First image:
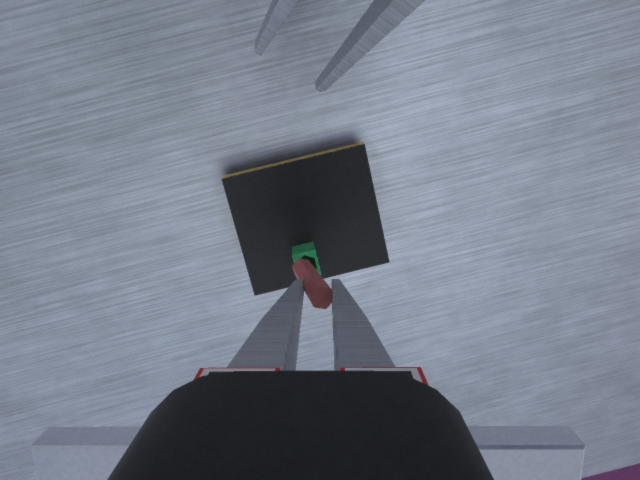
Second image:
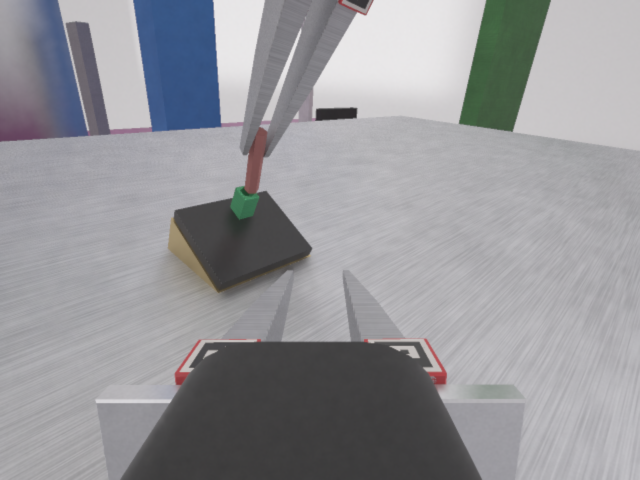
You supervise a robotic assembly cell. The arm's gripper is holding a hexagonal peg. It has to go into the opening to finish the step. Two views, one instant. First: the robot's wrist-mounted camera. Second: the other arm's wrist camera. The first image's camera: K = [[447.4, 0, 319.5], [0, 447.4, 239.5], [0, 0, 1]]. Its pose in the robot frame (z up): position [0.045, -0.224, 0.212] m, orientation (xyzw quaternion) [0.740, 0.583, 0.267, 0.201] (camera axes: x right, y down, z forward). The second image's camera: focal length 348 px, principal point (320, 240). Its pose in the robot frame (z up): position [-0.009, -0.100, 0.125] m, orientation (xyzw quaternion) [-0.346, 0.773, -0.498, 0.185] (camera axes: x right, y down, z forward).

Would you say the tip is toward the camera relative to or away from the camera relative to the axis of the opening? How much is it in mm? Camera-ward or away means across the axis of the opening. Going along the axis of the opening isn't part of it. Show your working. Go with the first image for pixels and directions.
The first image: tip at (301, 267), opening at (306, 265)
The second image: tip at (251, 189), opening at (247, 191)
Let g be the gap along the axis, d the offset away from the first image's camera, and s the offset to the right in the first image
s ≈ -2.7 mm
In the first image it looks 0.8 mm out along the axis: 0.26 g + 0.96 d + 0.02 s = 0.8
In the second image it looks 2.7 mm out along the axis: 0.77 g + 0.53 d - 0.36 s = 2.7
Solving: g = 2.0 mm, d = 0.3 mm
So: Away, 0.3 mm
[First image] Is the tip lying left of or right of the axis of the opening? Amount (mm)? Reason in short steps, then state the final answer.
Tip at (301, 267), opening at (306, 265)
Gap along the axis ≈ 2.1 mm
Pushed straight in, it lands at (301, 266)
Its miss has a component of 5.4 px left
Scale that way ≈ 2.0 px/mm
Offset = 5.4 / 2.0 = 2.7 mm
So: Left, 2.7 mm
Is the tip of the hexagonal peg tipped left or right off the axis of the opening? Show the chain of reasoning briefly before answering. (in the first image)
Tip at (301, 267)
30 mm back along its center line: (313, 284)
If it were straight, that would be at (303, 286)
The difference has a component of 10.1 px right
At about 2.33 px/mm, that's 10.1 / 2.33 = 4.3 mm
Its back end leans asin(4.3 / 30) = 8° that way, so its tip points left
So: Left
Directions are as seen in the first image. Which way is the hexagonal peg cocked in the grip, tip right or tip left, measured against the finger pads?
Left
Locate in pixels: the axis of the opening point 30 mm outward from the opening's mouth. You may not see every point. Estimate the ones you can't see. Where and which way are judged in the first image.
(309, 283)
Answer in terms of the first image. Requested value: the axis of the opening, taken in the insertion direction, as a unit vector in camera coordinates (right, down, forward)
[-0.06, -0.20, 0.98]
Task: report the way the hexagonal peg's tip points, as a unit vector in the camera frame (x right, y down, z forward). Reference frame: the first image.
[-0.21, -0.19, 0.96]
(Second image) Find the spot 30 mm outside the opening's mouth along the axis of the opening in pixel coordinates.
(257, 157)
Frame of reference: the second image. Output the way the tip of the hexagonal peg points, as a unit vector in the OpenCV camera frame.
[-0.25, 0.61, 0.75]
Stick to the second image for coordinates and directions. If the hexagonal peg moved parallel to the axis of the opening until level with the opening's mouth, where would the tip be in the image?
(250, 191)
